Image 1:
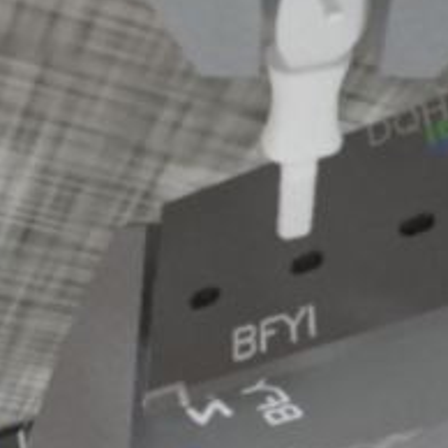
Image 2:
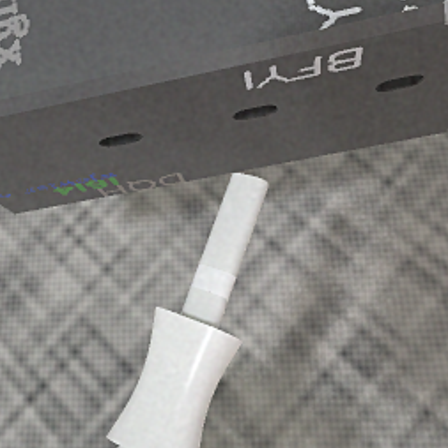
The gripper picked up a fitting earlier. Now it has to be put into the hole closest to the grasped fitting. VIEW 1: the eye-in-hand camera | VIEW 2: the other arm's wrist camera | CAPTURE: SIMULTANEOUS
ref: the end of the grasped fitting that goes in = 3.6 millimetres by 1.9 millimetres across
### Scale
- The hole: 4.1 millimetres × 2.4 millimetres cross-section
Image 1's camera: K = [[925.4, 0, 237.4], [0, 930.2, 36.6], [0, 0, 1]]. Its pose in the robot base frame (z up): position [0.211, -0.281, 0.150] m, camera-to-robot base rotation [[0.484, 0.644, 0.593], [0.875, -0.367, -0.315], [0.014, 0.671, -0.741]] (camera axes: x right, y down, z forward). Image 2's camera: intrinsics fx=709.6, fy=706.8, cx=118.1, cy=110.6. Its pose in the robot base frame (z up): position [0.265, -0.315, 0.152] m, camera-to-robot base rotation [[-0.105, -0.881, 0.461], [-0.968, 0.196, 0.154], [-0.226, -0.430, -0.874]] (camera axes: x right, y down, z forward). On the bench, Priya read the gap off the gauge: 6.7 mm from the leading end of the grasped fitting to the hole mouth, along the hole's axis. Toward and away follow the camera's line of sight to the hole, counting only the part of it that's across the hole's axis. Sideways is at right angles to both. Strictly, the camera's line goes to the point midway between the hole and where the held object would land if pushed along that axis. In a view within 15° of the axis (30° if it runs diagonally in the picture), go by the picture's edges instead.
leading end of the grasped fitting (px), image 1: (294, 229)
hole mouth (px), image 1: (306, 262)
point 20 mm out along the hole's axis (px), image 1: (221, 154)
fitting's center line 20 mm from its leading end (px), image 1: (304, 97)
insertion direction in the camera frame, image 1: [0.48, 0.69, 0.54]
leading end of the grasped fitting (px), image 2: (250, 178)
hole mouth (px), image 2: (255, 112)
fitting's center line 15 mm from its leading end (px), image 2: (194, 334)
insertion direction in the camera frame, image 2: [-0.12, -0.91, 0.40]
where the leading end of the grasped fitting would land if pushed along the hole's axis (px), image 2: (237, 113)
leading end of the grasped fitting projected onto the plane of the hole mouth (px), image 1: (320, 263)
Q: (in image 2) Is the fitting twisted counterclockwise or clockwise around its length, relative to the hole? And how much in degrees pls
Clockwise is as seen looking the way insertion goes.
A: counterclockwise, 15.4 degrees
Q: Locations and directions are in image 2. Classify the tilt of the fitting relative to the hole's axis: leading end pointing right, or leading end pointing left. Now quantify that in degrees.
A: right, 29.7 degrees
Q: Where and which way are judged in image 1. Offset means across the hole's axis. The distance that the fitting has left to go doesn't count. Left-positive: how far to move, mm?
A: 1.1 mm
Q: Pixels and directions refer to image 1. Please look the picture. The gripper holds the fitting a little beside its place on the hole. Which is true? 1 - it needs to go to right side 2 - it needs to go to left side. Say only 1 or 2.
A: 2
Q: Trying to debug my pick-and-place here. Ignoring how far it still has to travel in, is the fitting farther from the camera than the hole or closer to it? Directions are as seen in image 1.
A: Closer
